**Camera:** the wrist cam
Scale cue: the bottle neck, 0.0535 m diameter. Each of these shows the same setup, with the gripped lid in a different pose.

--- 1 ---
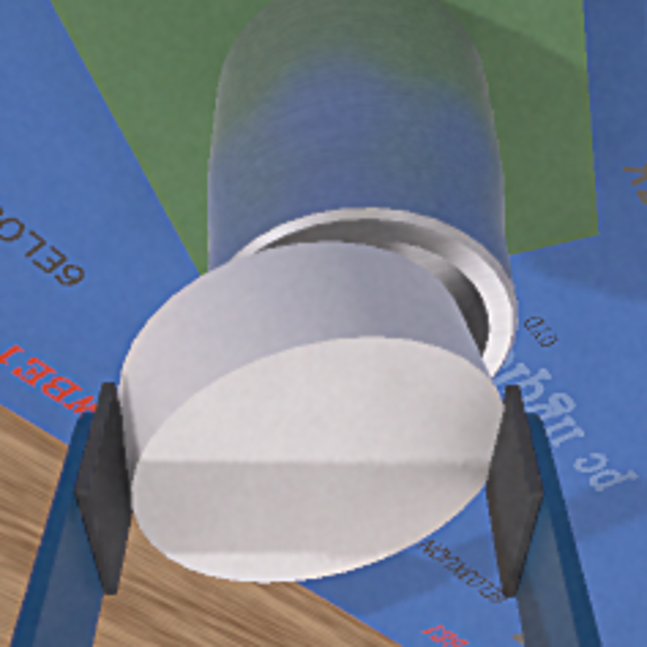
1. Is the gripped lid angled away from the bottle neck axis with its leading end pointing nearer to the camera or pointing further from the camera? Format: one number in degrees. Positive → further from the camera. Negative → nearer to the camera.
1
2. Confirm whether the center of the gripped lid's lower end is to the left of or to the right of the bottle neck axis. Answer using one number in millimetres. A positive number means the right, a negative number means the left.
-10.6

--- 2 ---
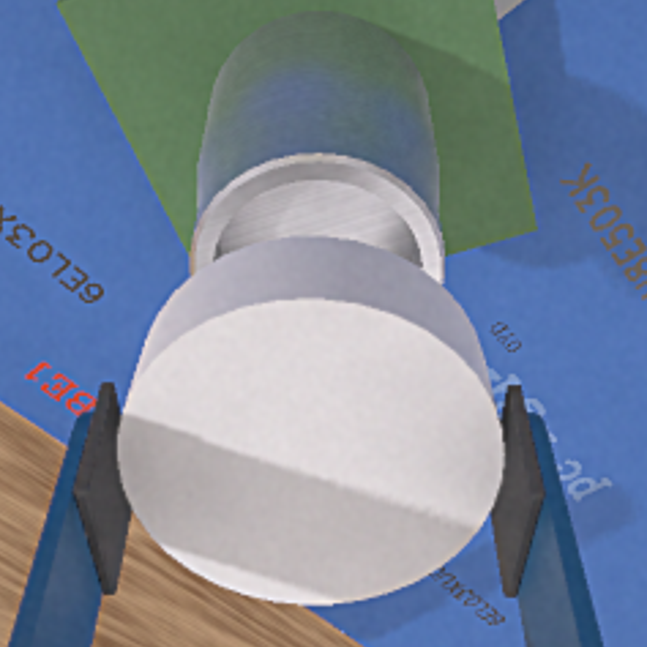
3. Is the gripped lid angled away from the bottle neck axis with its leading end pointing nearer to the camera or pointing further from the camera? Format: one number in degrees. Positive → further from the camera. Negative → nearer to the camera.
8
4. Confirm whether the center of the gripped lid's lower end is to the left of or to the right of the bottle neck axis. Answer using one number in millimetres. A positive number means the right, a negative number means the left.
-0.5

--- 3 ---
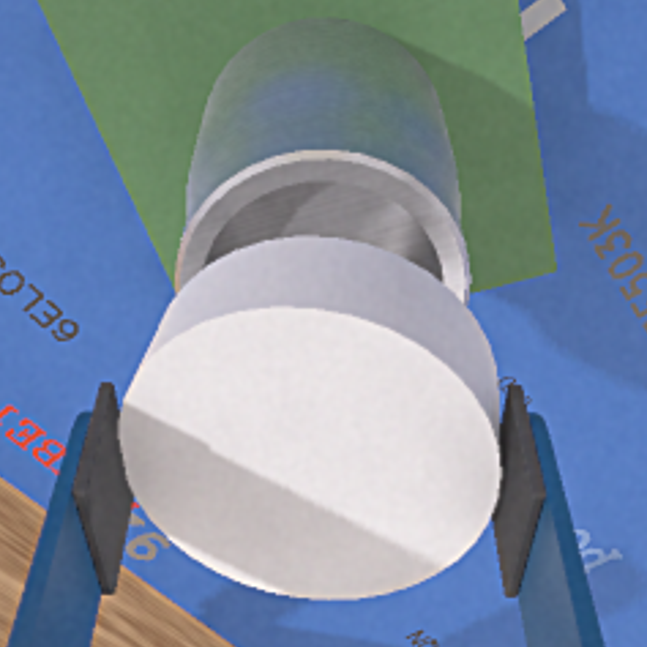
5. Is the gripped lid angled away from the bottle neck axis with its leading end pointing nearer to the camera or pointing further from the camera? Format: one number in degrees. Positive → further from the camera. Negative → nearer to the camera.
0
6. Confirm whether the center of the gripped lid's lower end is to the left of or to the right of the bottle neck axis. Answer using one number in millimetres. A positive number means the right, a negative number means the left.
0.1

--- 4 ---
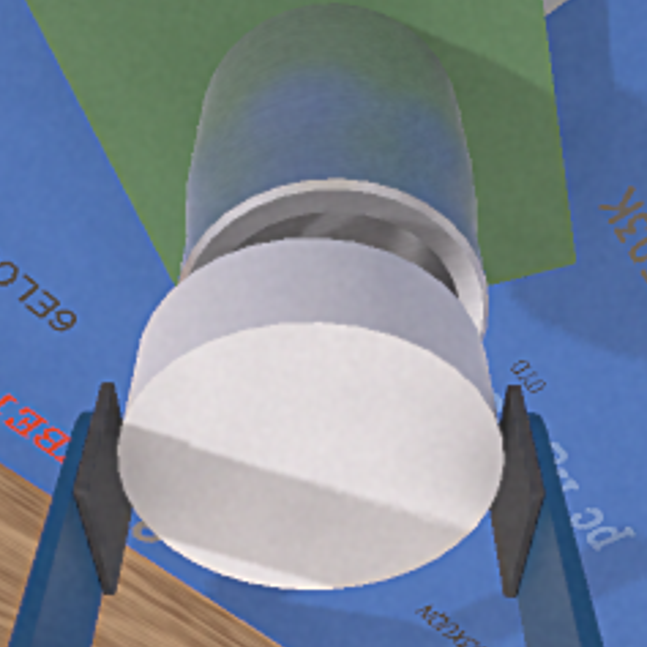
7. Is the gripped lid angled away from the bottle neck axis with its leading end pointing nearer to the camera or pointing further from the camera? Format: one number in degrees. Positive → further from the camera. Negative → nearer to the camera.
0
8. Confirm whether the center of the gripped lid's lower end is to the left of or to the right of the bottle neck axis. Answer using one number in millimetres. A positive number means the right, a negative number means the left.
-3.4

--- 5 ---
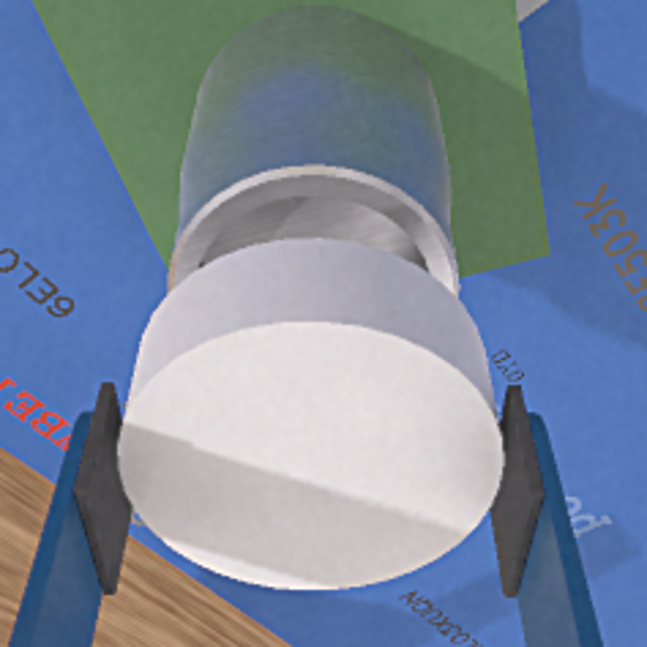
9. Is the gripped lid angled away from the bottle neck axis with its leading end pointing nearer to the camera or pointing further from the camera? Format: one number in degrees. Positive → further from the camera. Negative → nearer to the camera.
0
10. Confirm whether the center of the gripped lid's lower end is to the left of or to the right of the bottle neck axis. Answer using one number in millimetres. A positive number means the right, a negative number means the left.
0.0
